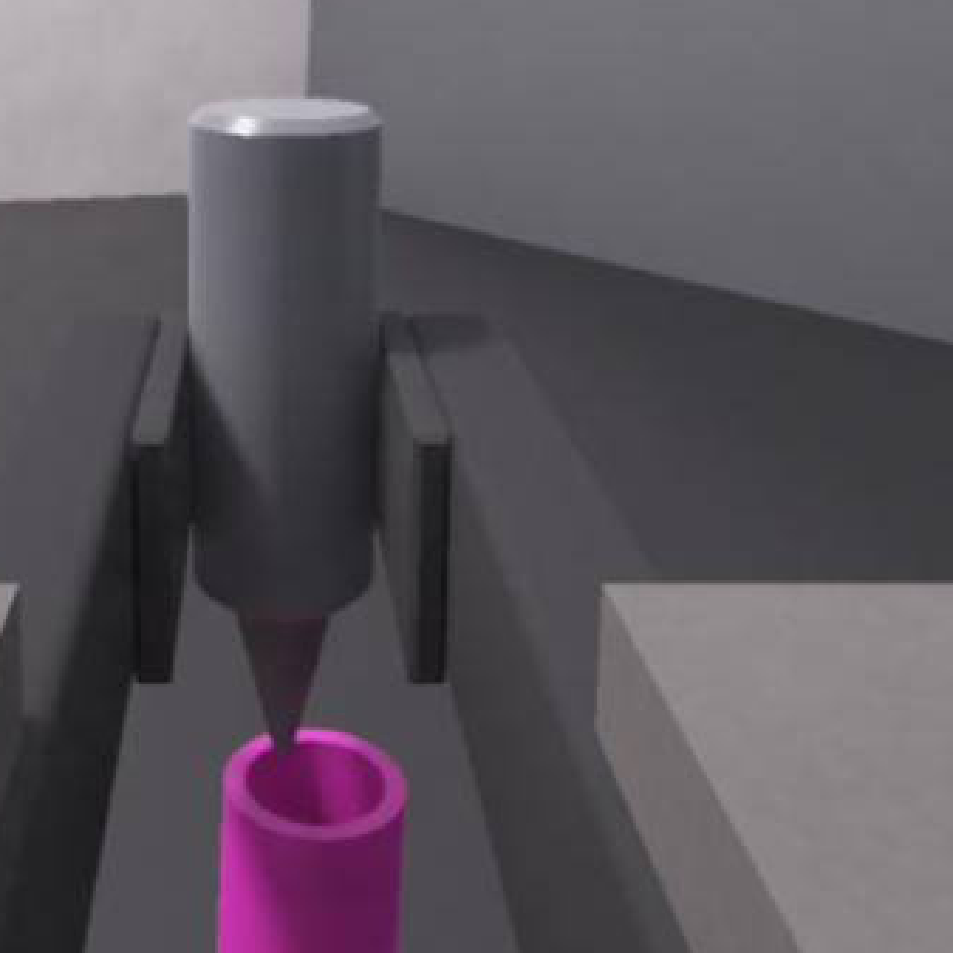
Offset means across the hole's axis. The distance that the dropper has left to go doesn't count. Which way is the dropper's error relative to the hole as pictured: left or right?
Left
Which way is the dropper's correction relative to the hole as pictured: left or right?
Right
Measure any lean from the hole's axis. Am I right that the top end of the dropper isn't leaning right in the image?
Yes
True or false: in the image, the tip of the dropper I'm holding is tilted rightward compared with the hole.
True
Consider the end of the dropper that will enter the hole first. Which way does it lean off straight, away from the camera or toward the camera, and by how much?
Away from the camera, 4°
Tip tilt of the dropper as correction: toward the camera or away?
As correction, the tip should be tilted 4° toward the camera.
